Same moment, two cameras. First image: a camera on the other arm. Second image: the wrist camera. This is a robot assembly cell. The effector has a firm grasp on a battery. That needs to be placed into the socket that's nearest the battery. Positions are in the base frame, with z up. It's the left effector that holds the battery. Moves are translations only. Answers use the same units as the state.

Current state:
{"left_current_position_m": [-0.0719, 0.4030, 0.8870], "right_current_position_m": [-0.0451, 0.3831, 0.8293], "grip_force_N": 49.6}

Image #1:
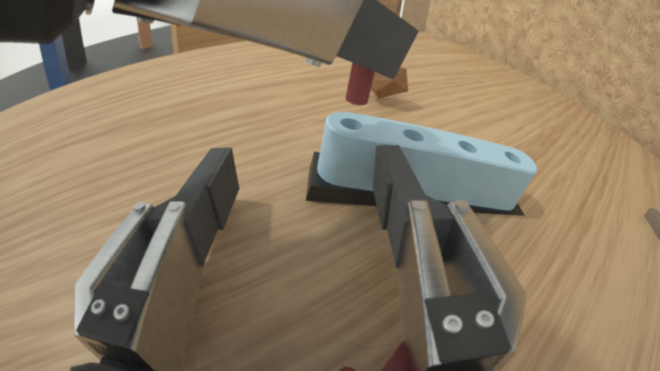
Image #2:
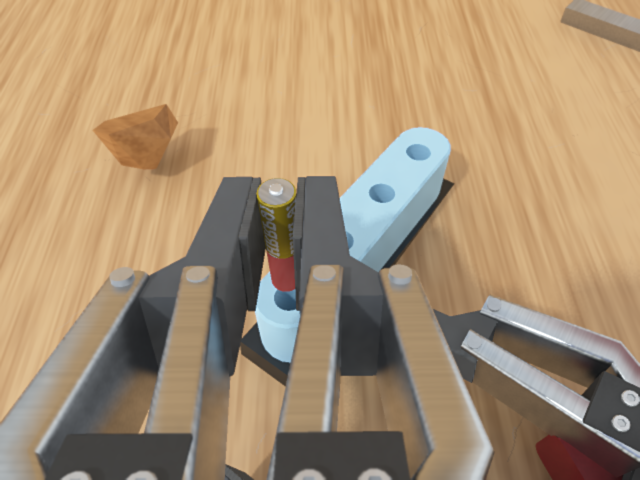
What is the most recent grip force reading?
49.6 N

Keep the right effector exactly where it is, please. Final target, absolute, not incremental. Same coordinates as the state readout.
[-0.0451, 0.3831, 0.8293]
